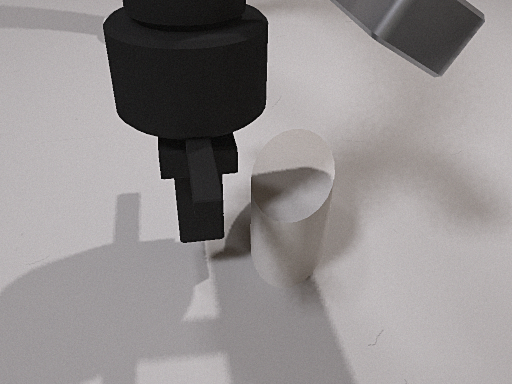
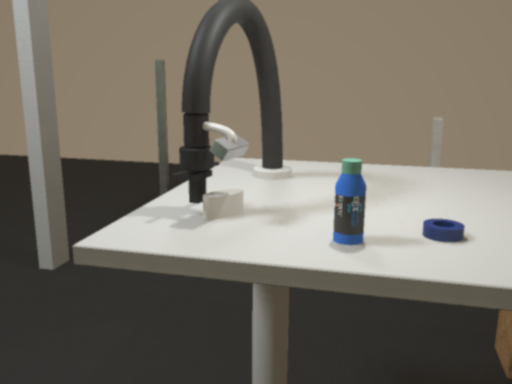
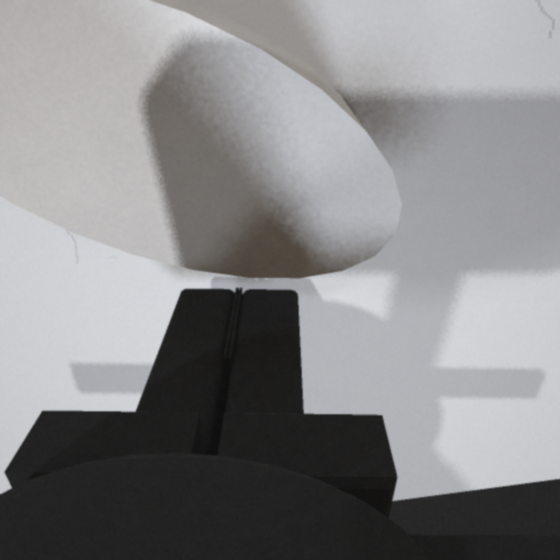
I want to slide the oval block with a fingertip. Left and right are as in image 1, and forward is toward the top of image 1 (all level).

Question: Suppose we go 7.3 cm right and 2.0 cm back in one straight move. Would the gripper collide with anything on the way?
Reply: Yes
